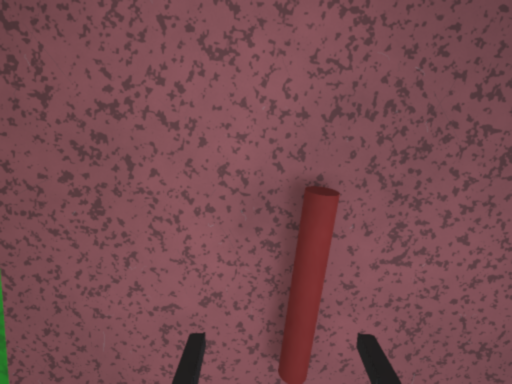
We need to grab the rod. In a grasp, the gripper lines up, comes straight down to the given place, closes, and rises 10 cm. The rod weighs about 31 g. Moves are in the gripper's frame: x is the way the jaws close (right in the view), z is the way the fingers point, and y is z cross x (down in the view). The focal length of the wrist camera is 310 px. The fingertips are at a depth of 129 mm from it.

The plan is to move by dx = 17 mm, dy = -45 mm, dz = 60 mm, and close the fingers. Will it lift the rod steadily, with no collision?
Yes
